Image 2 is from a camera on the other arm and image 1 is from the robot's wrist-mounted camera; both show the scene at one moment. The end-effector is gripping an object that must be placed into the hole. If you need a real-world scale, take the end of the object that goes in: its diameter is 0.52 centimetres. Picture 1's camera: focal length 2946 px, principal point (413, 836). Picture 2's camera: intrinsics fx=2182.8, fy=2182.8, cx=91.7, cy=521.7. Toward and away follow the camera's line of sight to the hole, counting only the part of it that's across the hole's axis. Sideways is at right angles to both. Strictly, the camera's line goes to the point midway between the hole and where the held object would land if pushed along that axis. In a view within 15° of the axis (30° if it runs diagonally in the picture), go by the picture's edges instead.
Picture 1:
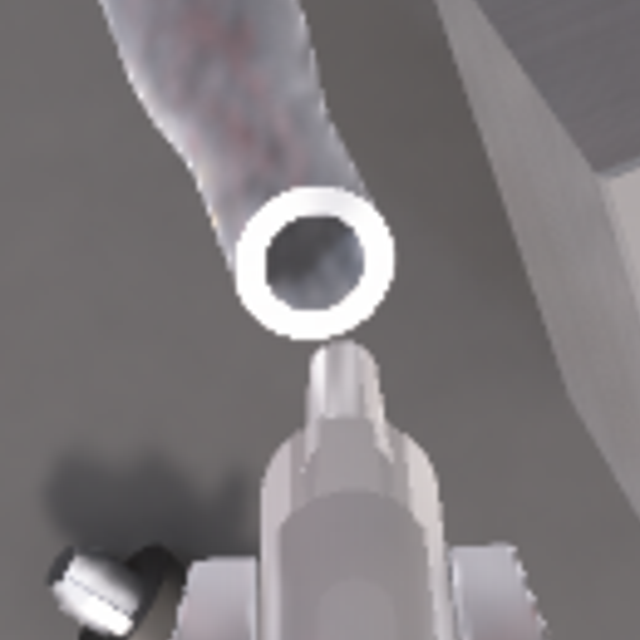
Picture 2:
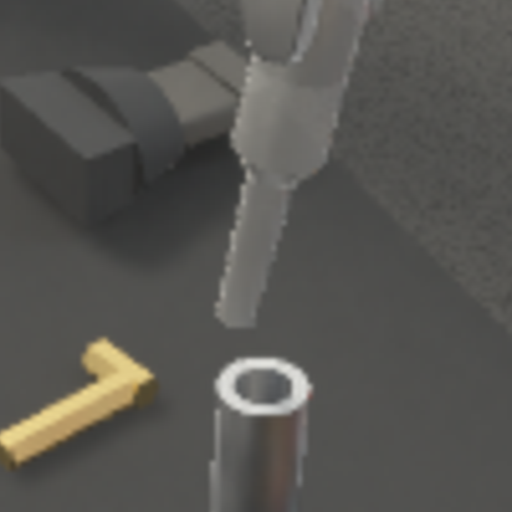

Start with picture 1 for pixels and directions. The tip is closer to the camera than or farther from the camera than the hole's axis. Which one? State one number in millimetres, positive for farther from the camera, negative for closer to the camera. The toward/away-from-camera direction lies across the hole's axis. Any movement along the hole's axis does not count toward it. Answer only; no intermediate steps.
4.0

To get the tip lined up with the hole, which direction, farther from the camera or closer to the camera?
Closer

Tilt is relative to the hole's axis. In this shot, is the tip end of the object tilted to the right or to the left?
It's tilted to the right.

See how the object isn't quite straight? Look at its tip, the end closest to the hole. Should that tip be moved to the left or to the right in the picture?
Left

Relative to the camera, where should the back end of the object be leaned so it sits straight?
Away from the camera

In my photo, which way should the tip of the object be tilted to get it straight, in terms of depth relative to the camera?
Toward the camera
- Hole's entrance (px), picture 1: (314, 263)
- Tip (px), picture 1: (343, 373)
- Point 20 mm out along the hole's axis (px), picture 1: (373, 395)
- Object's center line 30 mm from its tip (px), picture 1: (353, 561)
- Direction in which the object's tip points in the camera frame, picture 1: [-0.04, -0.47, 0.88]
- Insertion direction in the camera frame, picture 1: [-0.20, -0.54, 0.82]
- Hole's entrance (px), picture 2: (263, 386)
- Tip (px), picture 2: (234, 317)
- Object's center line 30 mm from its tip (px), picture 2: (298, 74)
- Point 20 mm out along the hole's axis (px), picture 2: (273, 239)
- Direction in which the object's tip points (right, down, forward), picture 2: [-0.17, 0.76, 0.62]
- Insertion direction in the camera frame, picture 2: [0.00, 0.73, 0.68]
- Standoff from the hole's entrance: 7.8 mm
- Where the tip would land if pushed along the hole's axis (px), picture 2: (231, 373)
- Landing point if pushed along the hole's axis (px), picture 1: (321, 323)

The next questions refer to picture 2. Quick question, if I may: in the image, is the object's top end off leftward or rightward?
It is off 10° rightward.

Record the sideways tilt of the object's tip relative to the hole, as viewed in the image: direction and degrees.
Left, 10°
